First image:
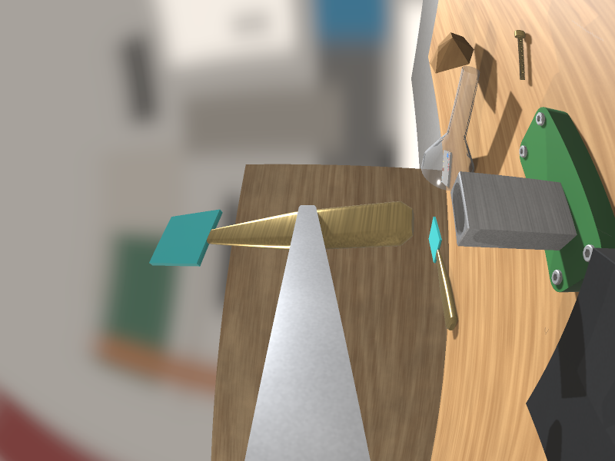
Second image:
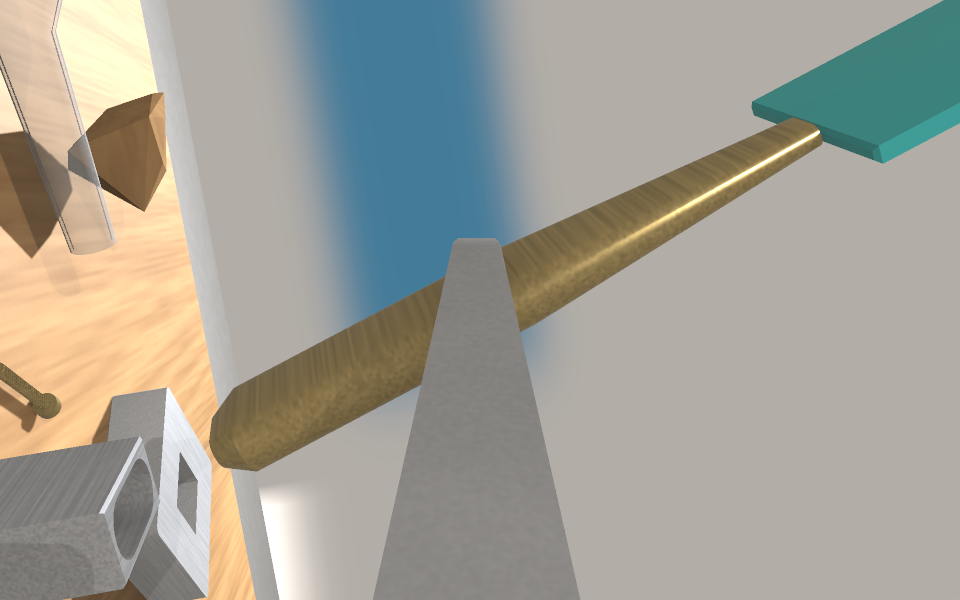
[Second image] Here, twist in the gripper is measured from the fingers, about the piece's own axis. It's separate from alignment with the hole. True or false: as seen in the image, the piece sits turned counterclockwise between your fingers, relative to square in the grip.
False

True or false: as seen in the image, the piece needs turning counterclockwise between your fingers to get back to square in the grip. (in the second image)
True

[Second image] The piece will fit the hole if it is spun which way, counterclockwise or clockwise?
clockwise

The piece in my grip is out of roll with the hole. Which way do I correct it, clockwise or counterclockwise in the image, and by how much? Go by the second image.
Clockwise, by 5.6°.

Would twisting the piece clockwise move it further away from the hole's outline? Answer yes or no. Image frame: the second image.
No

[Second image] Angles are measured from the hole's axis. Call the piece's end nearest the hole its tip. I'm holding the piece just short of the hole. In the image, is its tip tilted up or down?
Down

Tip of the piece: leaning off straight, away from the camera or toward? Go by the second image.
Away

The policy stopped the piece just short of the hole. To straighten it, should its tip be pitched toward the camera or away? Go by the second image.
Its tip should be pitched toward the camera.

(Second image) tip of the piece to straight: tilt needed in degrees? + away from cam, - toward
-6.2°

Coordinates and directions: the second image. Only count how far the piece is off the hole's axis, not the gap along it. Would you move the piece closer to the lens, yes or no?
No

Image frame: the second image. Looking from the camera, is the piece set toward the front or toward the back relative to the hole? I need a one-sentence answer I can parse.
It is set toward the front.

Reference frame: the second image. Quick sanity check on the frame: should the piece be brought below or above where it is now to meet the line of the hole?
Below

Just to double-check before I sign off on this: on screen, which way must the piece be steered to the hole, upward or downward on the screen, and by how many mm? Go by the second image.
Downward, 7 mm
